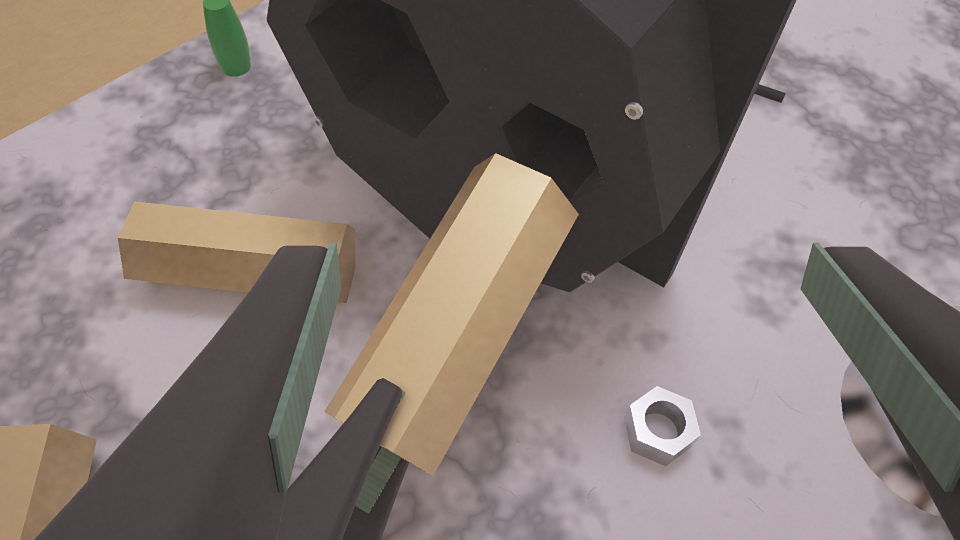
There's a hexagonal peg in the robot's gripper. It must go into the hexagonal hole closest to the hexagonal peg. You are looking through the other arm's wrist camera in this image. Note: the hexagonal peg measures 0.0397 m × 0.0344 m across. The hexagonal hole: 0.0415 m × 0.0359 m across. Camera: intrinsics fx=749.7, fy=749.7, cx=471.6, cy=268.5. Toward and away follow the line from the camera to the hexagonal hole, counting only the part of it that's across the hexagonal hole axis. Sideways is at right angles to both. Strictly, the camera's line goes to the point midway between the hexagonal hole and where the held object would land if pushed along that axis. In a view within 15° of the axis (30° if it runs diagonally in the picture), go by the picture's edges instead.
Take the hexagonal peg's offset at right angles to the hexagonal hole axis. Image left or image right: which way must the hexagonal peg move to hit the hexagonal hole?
Image left
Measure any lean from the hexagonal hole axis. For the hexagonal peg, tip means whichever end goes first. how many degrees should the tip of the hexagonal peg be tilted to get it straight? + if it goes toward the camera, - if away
-11.5°
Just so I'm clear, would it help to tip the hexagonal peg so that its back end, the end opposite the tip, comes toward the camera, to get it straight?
Yes
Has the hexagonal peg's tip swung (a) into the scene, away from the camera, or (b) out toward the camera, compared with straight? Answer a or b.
b
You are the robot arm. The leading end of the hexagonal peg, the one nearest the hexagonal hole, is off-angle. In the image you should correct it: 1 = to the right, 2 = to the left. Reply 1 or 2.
1
